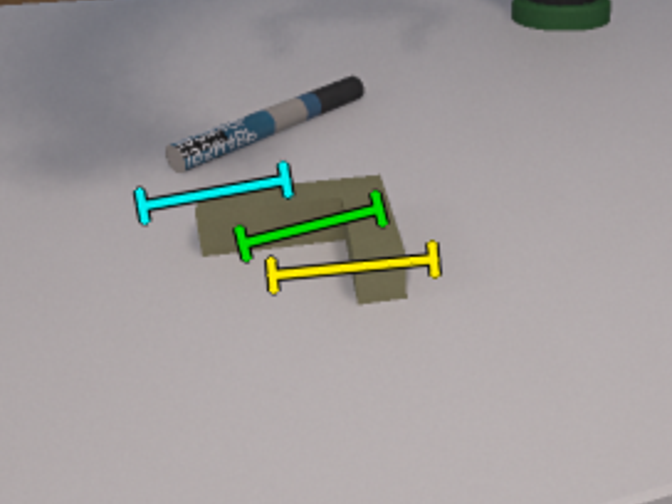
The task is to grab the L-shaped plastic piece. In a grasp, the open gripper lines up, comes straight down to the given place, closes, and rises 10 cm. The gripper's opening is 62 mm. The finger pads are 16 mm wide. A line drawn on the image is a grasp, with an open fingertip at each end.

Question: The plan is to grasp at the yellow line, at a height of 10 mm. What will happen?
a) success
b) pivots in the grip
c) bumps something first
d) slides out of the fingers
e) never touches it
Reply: a
